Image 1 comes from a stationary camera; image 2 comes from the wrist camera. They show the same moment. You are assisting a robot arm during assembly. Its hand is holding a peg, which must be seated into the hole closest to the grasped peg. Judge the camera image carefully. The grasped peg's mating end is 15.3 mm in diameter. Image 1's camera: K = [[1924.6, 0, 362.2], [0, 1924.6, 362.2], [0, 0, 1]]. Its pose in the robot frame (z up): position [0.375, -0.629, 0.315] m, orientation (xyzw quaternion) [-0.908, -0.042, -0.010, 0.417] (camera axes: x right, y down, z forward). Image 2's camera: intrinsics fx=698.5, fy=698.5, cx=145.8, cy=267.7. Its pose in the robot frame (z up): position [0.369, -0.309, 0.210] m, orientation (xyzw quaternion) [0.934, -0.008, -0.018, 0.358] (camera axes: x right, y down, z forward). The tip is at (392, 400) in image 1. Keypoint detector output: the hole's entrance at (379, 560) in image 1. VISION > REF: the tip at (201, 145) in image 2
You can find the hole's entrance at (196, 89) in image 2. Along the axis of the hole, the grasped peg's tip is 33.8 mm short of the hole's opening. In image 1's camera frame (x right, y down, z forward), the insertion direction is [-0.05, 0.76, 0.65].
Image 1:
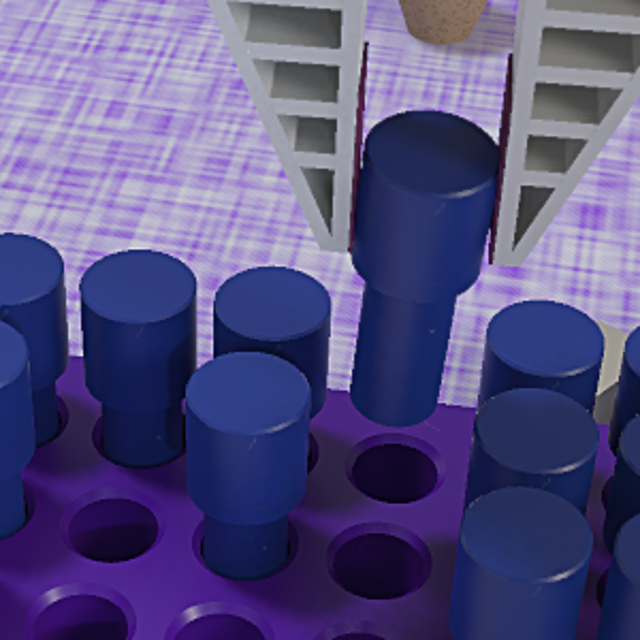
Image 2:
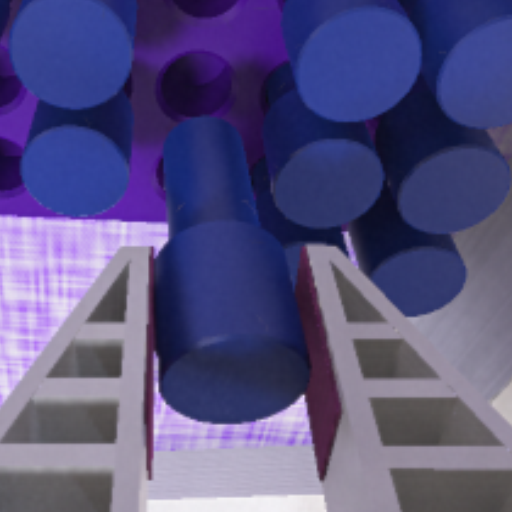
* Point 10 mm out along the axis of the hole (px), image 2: (197, 111)
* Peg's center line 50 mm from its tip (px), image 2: (231, 355)
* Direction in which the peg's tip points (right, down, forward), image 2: [-0.03, -0.72, 0.70]
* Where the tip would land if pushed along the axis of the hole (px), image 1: (381, 537)
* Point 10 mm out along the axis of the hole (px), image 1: (382, 521)

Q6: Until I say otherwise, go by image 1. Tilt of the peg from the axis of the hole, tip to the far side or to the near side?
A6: Far side

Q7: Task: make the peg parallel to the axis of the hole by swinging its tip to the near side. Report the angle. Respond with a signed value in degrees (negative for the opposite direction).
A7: +4
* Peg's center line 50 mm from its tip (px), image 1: (429, 176)
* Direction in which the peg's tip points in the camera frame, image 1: [-0.10, 0.70, 0.70]

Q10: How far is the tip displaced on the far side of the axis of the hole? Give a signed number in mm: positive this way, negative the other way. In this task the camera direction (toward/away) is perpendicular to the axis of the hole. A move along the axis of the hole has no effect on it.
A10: +6

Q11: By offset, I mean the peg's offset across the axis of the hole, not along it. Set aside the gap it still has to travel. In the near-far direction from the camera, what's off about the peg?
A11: It's too far from the camera.
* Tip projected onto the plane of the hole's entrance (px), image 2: (197, 66)

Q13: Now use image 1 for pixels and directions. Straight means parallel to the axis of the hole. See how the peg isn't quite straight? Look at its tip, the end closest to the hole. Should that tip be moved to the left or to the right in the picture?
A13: Right

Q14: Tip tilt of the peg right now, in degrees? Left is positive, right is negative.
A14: +3°

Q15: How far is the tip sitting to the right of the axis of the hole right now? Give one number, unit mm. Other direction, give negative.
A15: 0

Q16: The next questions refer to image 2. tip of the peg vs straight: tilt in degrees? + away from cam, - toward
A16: -4°
